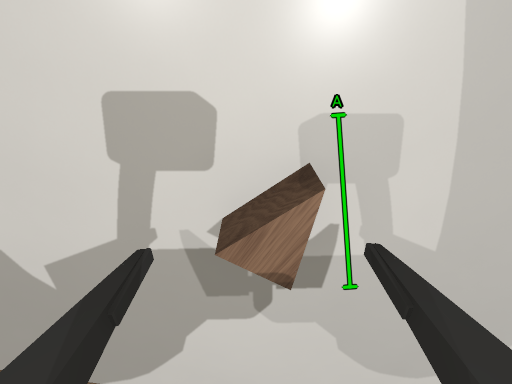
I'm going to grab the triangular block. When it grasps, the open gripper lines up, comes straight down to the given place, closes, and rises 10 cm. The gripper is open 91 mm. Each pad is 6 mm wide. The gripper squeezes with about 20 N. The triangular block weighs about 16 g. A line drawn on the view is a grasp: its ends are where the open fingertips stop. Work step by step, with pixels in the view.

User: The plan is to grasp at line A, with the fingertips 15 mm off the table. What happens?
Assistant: Open fingertips: (338, 115) and (350, 286)
Way in: clear.
Between the pads: nothing. They close 7 mm to the side of it.
Answer: The fingers miss it, and close on air.
